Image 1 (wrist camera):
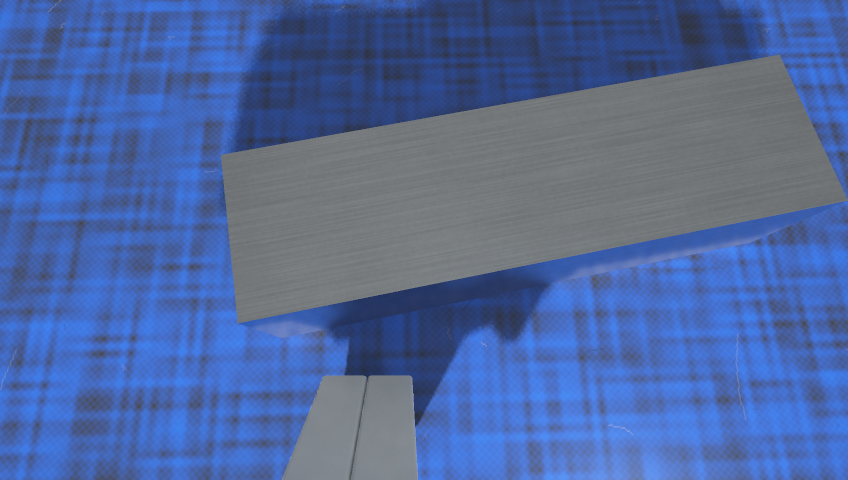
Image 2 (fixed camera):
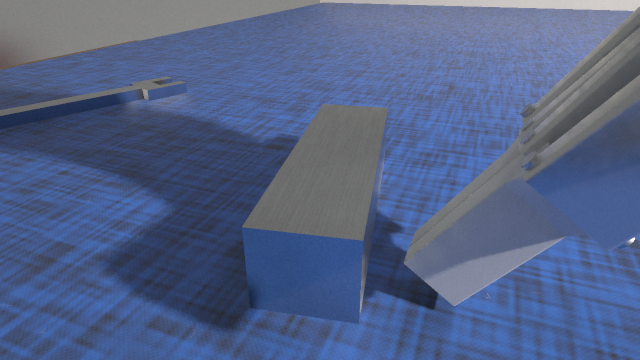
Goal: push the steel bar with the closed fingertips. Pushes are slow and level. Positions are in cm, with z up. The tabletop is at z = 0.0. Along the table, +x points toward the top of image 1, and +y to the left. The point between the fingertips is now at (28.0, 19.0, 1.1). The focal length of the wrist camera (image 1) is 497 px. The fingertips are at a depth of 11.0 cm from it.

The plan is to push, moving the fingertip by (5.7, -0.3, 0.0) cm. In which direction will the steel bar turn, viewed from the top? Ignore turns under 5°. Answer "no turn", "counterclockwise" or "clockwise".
clockwise

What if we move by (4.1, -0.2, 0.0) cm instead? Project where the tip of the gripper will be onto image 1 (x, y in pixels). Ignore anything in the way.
(381, 240)

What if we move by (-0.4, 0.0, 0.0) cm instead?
(368, 435)

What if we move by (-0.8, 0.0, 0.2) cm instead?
(366, 457)
